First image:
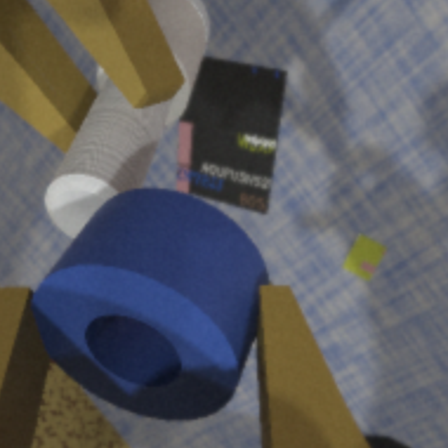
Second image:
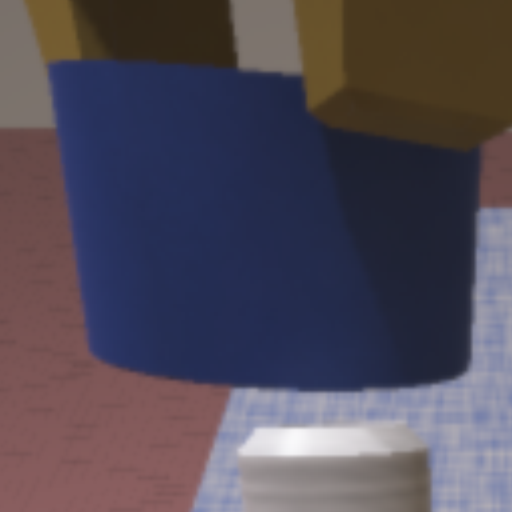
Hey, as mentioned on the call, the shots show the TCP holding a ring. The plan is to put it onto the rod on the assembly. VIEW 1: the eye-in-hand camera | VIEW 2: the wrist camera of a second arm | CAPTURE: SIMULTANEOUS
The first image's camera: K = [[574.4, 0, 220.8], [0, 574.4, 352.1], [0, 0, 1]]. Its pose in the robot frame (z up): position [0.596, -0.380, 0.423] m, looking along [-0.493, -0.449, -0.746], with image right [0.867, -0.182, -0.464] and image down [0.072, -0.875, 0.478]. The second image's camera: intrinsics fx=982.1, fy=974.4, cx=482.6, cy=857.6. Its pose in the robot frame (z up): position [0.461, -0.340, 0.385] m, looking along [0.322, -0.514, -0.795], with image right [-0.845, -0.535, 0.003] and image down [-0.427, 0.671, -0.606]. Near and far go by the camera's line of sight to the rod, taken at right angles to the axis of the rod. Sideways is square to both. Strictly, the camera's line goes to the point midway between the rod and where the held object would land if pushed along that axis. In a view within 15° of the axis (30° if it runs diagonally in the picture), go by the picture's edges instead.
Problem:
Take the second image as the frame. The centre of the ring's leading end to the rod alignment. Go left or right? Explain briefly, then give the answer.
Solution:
Leading end at (285, 356), rod at (332, 425)
Gap along the axis ≈ 5.9 mm
Pushed straight on, it lands at (292, 419)
Its miss has a component of 39.1 px left
Scale that way ≈ 10.54 px/mm
Offset = 39.1 / 10.54 = 3.7 mm
So: Right

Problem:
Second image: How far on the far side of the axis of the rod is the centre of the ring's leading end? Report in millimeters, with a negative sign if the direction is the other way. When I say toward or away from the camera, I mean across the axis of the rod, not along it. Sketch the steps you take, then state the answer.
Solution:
The second image: leading end at (285, 356), rod at (332, 425)
The first image: leading end at (176, 272), rod at (84, 217)
Let g be the gap along the axis, d the offset away from the second image's camera, and s the offset to the right in the second image
s ≈ -3.7 mm
In the second image it looks 6.6 mm out along the axis: 1.0 g + 0.03 d = 6.6
In the first image it looks 19.7 mm across the axis (right is positive): 1.0 d - 0.05 s = 19.7
Solving: g = 6.0 mm, d = 19.5 mm
So: 19.5

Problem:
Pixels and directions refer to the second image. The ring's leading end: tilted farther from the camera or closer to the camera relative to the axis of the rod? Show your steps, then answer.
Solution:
If it were straight, the ring would be seen about 91° from end-on
It's seen about 82° from end-on
Its tail end leans 91 - 82 = 9° closer to the camera, so its leading end points farther from the camera
So: Farther
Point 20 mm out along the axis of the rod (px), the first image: (53, 289)
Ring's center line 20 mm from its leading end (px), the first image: (136, 345)
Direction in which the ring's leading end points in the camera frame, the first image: [0.29, -0.72, 0.63]
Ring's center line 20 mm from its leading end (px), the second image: (275, 112)
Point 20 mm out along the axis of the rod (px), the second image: (309, 148)
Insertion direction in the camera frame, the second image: [0.02, 0.90, 0.44]
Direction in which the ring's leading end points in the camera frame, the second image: [-0.07, 0.82, 0.57]
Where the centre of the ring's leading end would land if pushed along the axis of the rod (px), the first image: (181, 252)
